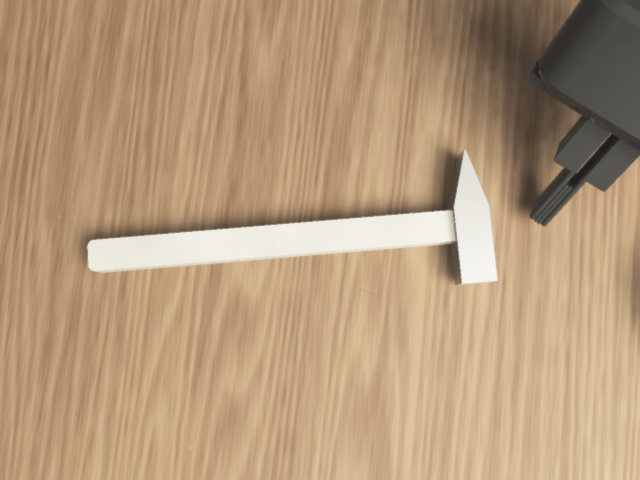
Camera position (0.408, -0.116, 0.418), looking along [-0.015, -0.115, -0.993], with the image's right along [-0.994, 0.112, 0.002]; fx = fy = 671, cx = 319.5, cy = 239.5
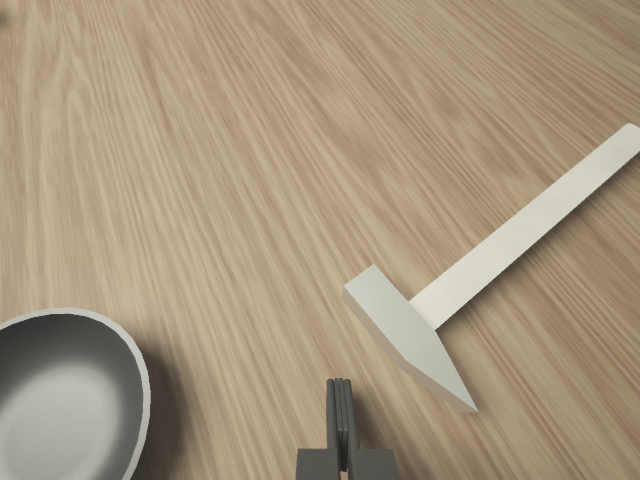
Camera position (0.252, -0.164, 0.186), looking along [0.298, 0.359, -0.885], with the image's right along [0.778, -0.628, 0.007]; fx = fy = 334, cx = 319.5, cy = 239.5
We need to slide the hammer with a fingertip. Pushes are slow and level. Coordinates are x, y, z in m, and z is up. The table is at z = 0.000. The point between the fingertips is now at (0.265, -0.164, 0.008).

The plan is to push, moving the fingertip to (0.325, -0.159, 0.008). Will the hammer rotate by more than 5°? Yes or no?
No

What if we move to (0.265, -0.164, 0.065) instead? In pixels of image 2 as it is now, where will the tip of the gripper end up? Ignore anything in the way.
(347, 386)
